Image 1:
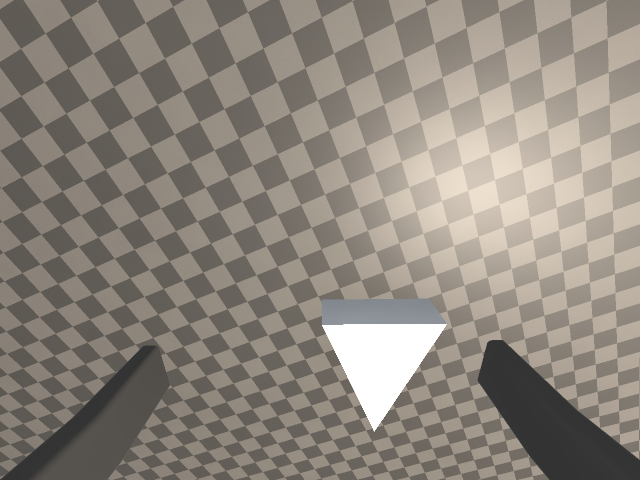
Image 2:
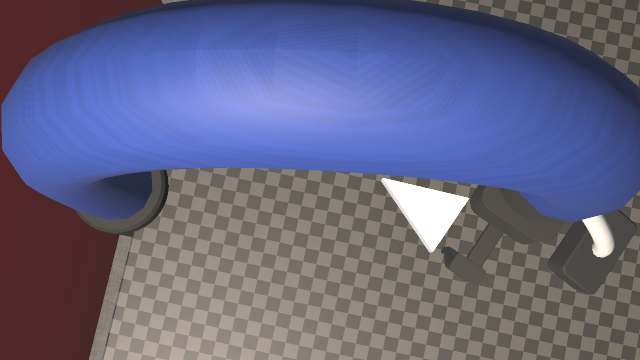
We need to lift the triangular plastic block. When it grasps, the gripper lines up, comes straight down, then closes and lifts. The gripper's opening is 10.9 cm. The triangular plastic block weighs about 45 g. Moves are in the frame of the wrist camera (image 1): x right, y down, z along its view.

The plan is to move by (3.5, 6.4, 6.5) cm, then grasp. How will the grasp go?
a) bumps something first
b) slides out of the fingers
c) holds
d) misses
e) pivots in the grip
c
